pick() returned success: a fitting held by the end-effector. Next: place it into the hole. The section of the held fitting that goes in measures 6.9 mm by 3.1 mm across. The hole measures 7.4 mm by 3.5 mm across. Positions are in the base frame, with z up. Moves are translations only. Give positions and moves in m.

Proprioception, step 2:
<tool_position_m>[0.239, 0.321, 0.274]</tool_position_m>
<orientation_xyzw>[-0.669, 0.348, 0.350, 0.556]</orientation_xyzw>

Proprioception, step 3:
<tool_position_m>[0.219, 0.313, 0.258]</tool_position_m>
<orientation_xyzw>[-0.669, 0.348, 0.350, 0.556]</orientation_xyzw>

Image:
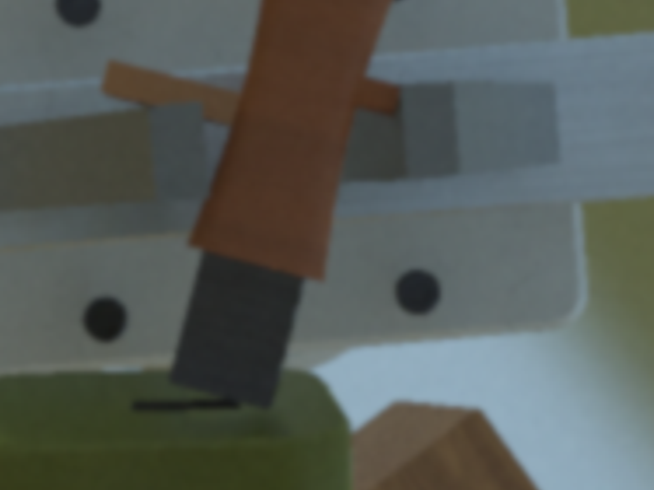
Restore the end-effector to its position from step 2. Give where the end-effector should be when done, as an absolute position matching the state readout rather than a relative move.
[0.239, 0.321, 0.274]
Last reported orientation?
[-0.669, 0.348, 0.350, 0.556]
